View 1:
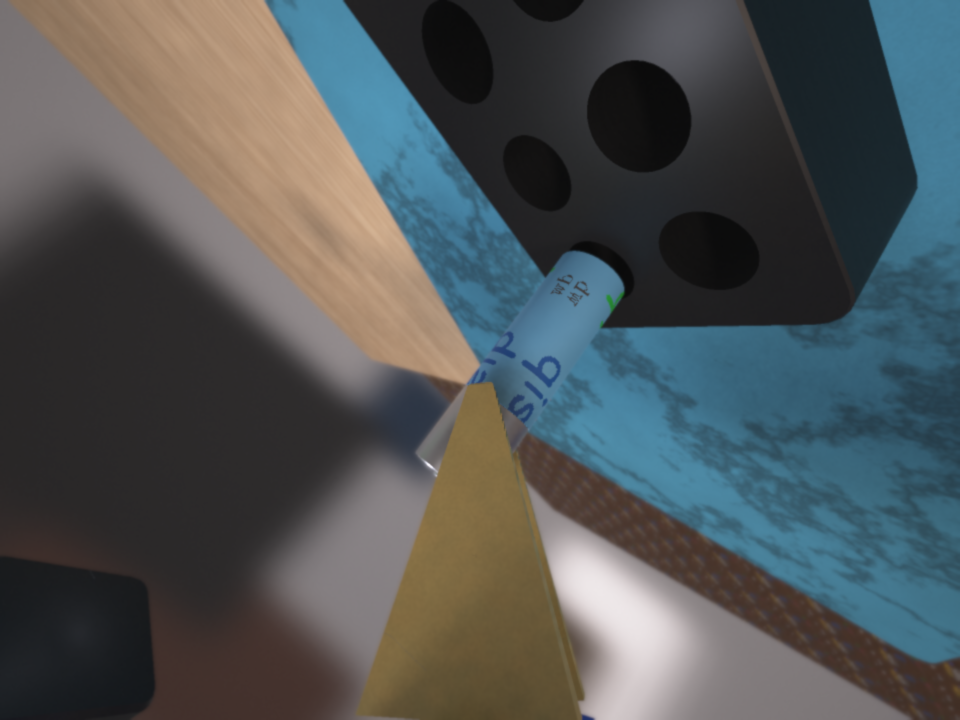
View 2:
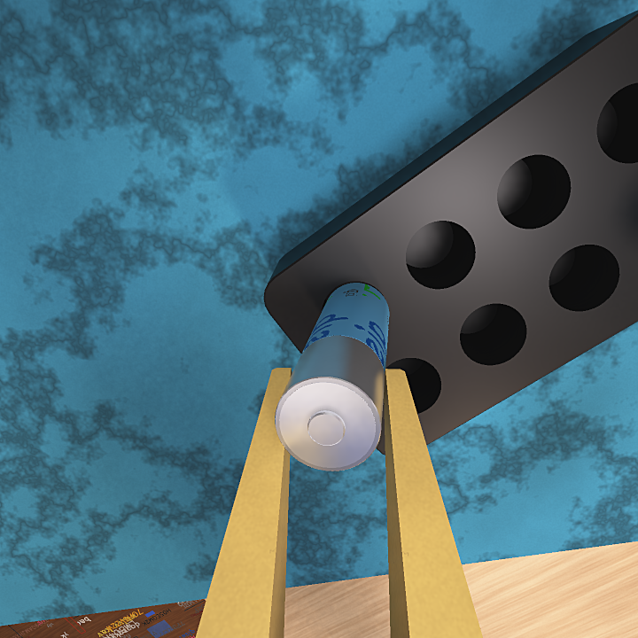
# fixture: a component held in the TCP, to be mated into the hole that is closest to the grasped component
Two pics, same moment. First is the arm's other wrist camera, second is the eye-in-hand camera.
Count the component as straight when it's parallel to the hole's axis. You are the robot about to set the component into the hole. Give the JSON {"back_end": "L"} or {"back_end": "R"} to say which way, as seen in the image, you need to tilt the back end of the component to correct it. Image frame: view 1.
{"back_end": "L"}
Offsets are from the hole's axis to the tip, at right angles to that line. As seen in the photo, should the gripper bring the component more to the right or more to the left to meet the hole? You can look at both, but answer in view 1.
It should bring it more to the right.
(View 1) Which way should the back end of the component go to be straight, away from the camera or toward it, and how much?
Toward the camera, 6.3 degrees.
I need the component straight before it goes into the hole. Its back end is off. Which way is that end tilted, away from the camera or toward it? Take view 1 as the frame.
Away from the camera.
